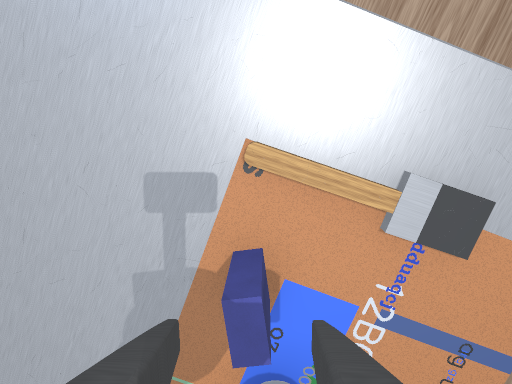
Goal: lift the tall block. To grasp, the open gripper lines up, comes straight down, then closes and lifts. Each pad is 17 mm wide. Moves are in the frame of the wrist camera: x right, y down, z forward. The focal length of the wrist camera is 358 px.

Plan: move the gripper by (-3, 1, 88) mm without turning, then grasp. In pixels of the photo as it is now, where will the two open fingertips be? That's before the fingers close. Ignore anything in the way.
(201, 286) and (287, 286)

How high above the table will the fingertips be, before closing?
52 mm

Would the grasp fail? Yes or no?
No
